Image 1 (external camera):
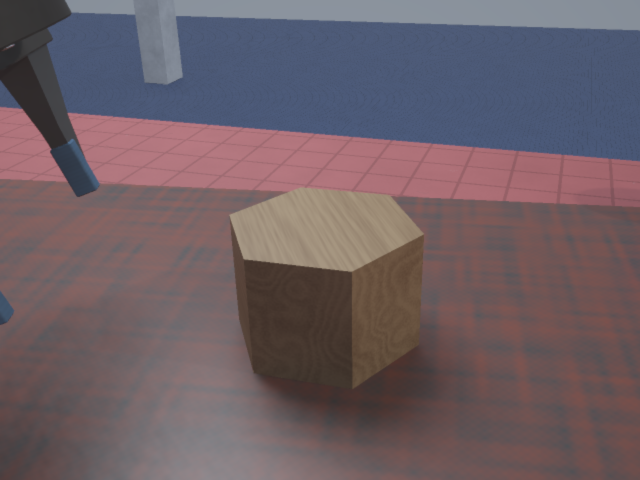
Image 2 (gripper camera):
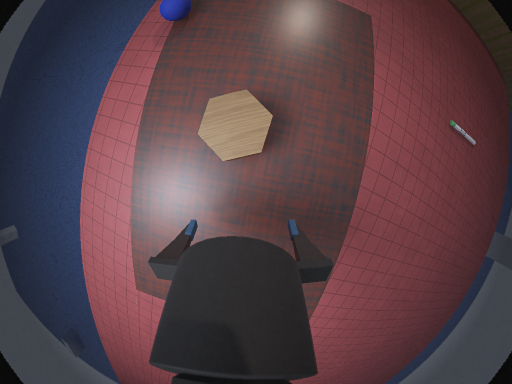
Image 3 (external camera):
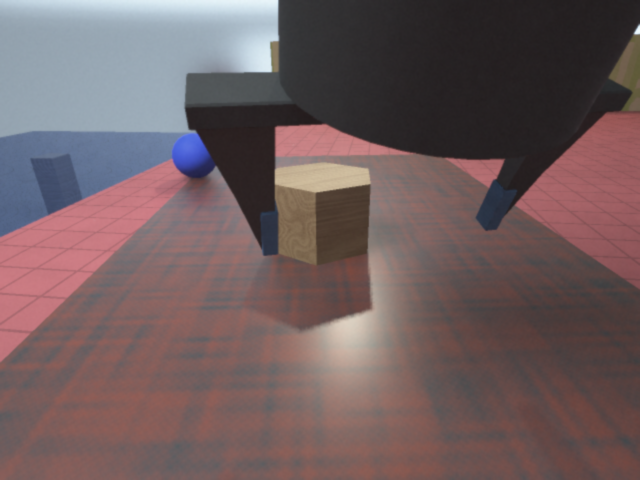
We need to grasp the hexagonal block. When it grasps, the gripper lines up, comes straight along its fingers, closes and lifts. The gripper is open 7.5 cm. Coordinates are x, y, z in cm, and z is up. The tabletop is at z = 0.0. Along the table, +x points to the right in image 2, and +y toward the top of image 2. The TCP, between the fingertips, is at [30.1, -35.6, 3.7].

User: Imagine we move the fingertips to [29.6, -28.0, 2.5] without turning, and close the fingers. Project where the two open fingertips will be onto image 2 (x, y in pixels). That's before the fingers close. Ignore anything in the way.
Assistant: [193, 131] and [282, 129]

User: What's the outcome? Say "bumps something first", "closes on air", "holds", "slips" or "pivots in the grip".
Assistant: holds

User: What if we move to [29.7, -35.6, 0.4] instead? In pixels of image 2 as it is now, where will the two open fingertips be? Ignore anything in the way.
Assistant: [202, 212] and [278, 212]

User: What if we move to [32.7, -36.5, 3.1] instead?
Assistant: [229, 230] and [315, 228]
